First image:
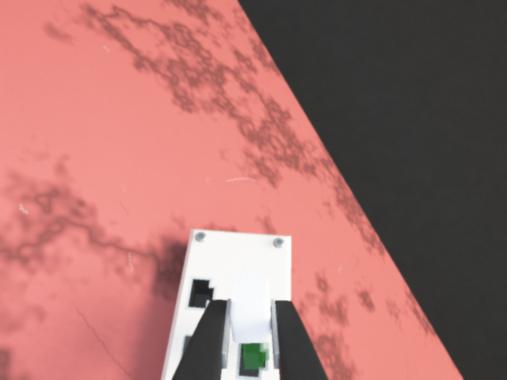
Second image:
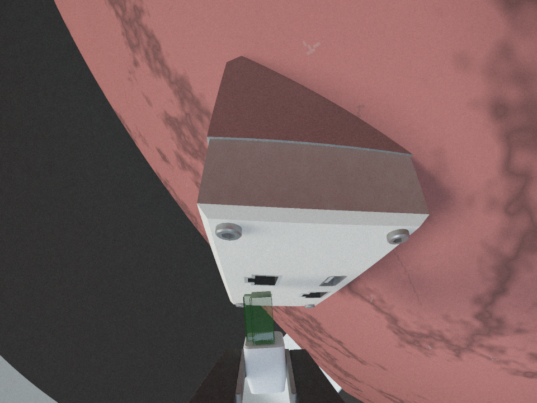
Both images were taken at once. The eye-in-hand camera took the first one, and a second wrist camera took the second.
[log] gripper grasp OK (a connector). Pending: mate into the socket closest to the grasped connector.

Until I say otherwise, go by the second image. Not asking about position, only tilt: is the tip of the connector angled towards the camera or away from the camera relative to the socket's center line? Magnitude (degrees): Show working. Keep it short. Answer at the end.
If it were straight, the connector would be seen about 79° from end-on
It's seen about 100° from end-on
Its back end leans 100 - 79 = 21° away from the camera, so its tip points towards the camera
Answer: towards, 21°

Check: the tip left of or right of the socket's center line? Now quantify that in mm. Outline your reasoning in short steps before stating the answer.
Tip at (260, 294), socket at (265, 280)
Gap along the axis ≈ 4.5 mm
Pushed straight in, it lands at (261, 280)
Its miss has a component of 4.5 px left
Scale that way ≈ 3.13 px/mm
Offset = 4.5 / 3.13 = 1.4 mm
Answer: left, 1.4 mm

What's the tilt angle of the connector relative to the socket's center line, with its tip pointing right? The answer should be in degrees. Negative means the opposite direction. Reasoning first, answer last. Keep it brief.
Tip at (260, 294)
30 mm back along its center line: (267, 377)
If it were straight, that would be at (258, 388)
The difference has a component of 8.3 px right
At about 3.2 px/mm, that's 8.3 / 3.2 = 2.6 mm
Its back end leans asin(2.6 / 30) = 5° that way, so its tip points left
Answer: -5

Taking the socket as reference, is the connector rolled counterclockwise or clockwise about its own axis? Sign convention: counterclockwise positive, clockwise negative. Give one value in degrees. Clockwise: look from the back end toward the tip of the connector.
4
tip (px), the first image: (254, 354)
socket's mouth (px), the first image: (249, 358)
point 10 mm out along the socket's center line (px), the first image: (250, 350)
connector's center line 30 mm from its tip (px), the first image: (249, 292)
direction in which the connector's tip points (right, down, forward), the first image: [0.05, 0.87, 0.50]
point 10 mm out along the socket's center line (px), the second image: (265, 311)
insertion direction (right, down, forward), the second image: [0.01, -0.85, 0.52]
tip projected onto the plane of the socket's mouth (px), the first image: (253, 358)
